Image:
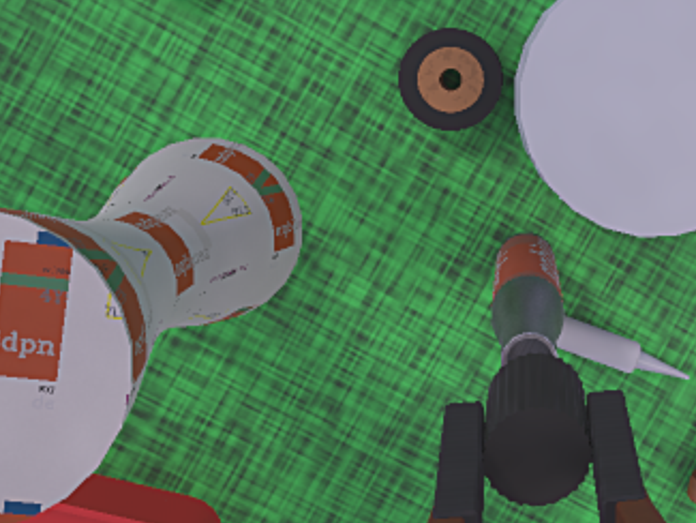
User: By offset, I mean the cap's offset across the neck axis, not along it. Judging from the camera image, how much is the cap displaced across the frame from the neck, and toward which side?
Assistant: 1 mm toward the right
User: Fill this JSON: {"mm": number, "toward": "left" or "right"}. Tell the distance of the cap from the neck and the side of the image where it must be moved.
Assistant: {"mm": 1, "toward": "left"}
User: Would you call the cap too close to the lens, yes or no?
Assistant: Yes
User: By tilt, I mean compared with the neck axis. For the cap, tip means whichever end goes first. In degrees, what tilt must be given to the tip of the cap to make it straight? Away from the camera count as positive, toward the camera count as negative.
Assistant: +7°
